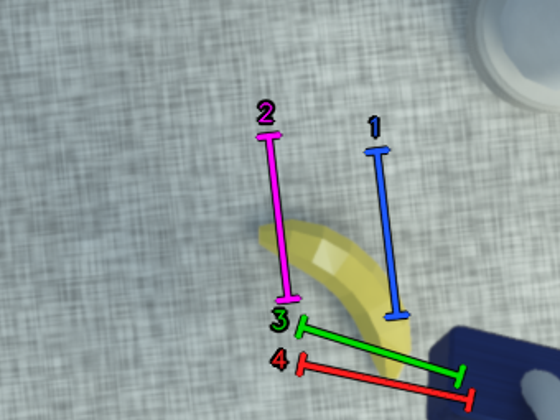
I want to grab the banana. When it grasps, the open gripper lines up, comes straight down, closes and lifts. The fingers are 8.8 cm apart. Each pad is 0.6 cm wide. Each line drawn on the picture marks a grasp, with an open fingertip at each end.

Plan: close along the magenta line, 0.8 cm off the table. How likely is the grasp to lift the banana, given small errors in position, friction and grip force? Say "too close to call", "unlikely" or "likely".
unlikely
